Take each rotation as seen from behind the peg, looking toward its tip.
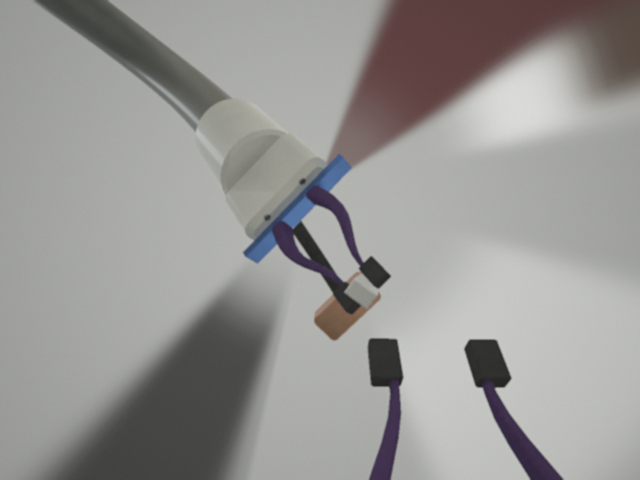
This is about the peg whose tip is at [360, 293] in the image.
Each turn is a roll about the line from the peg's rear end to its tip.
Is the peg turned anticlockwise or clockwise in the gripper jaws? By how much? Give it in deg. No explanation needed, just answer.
Clockwise, 10°
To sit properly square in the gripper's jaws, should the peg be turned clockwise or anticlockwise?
Anticlockwise
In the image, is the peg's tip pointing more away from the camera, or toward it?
Toward
